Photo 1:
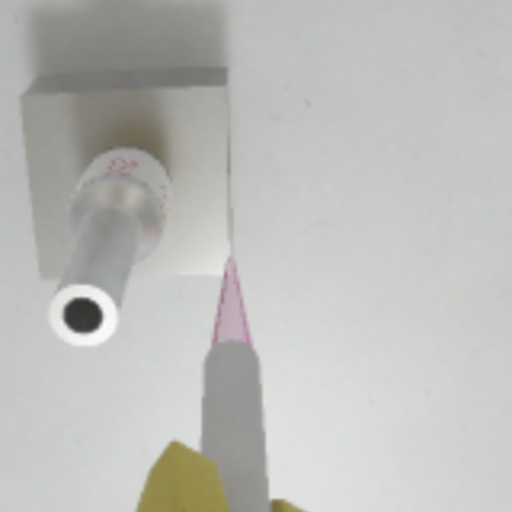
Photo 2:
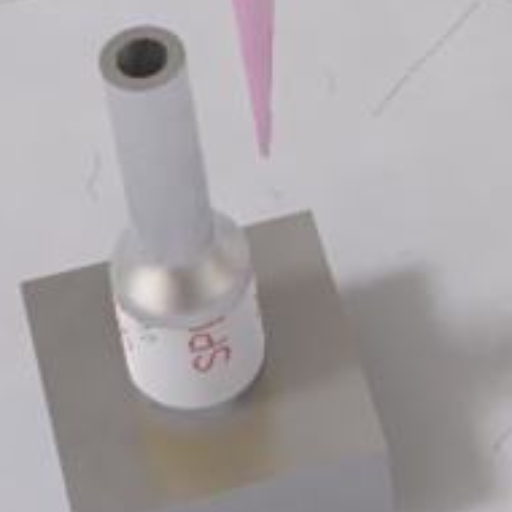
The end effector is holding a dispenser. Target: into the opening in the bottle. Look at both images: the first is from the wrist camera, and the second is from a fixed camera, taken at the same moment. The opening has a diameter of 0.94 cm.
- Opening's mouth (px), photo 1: [82, 315]
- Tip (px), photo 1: [230, 260]
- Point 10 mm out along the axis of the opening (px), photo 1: [76, 336]
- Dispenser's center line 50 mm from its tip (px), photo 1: [231, 368]
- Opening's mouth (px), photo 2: [142, 58]
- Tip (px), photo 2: [265, 153]
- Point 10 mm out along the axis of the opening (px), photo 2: [135, 19]
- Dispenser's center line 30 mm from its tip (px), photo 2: [256, 34]
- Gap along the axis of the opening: 6.3 mm
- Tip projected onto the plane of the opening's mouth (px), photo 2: [268, 177]
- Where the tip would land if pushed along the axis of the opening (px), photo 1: [231, 248]
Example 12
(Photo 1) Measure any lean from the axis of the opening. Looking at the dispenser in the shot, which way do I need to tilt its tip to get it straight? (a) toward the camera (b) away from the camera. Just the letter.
a
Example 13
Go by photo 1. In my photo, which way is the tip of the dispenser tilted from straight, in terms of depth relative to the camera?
Away from the camera
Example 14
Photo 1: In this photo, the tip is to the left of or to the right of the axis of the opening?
Right
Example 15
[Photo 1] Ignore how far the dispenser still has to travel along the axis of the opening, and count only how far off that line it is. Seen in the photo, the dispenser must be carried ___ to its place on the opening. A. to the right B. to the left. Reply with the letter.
B
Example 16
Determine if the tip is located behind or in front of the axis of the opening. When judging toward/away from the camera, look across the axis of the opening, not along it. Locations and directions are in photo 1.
In front
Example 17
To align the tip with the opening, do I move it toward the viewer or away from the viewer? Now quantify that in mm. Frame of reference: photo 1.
Away, 22.6 mm
